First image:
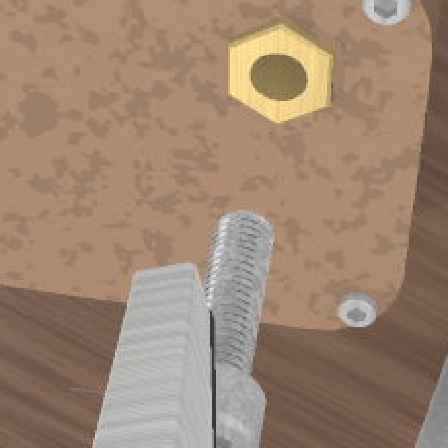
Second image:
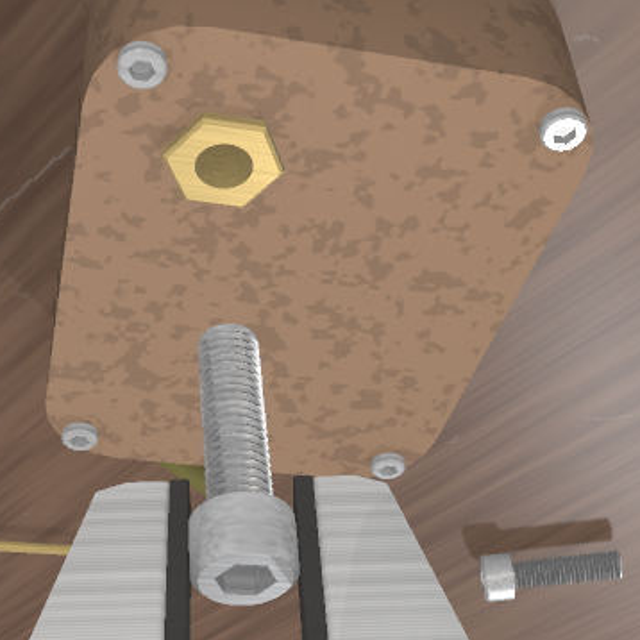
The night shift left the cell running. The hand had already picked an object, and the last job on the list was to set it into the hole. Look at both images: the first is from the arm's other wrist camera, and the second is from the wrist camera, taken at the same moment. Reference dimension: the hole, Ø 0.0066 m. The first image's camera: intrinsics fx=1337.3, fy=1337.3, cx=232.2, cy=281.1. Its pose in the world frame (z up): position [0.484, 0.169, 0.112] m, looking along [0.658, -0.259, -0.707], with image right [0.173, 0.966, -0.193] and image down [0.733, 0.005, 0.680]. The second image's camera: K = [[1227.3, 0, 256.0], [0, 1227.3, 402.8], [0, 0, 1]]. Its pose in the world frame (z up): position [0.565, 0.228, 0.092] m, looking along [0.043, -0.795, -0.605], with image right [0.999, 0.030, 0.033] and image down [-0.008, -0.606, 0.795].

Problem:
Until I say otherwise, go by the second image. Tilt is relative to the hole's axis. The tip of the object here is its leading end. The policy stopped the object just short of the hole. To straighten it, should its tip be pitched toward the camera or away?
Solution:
Its tip should be pitched toward the camera.
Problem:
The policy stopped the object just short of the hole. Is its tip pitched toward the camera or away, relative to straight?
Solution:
Its tip is pitched away from the camera.
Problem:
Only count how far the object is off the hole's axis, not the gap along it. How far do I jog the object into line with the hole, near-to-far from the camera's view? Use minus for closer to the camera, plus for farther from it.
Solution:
+1.2 mm
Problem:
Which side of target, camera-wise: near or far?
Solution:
Near.
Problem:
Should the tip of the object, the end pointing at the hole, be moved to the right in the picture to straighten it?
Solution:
Yes
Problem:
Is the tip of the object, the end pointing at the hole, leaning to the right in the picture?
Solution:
No
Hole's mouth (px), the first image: (278, 77)
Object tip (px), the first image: (244, 231)
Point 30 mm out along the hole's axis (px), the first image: (226, 253)
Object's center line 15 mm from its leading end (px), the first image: (223, 342)
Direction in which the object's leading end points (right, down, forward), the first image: [0.14, -0.71, 0.70]
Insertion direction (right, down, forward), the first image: [0.19, -0.68, 0.71]
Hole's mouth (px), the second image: (224, 166)
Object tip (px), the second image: (227, 342)
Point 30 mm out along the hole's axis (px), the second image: (229, 376)
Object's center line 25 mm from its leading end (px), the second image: (244, 557)
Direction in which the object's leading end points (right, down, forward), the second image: [-0.07, -0.76, 0.64]
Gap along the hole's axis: 26.7 mm
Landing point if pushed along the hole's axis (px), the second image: (223, 158)
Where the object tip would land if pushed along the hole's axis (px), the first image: (288, 76)
